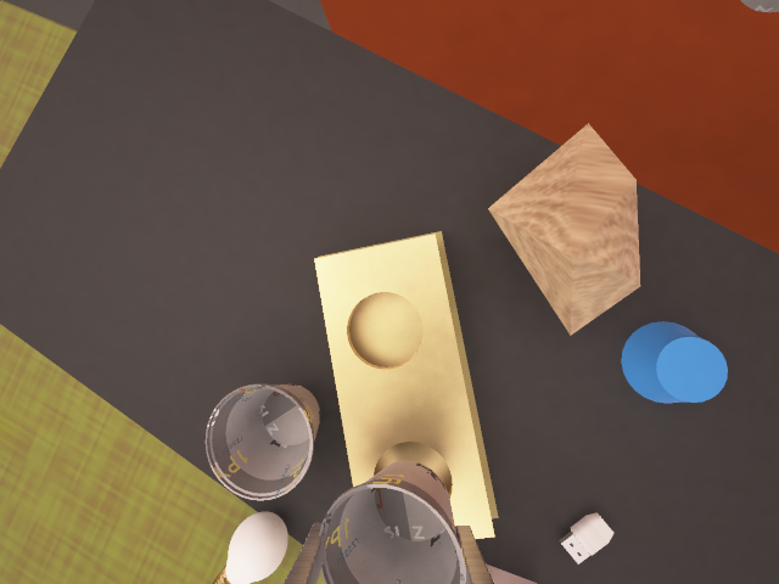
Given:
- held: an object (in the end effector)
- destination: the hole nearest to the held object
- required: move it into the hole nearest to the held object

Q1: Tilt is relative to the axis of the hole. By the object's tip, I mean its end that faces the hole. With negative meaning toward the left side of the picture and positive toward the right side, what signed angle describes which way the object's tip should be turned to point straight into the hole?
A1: -9°
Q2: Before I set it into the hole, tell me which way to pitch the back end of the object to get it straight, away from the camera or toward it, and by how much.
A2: Toward the camera by 2°
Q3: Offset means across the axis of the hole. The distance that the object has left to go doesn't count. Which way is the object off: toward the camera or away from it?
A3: Away from the camera, 2.7 mm.
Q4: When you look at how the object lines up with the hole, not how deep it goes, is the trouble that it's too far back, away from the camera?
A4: Yes
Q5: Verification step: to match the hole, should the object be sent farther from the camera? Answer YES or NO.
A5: NO
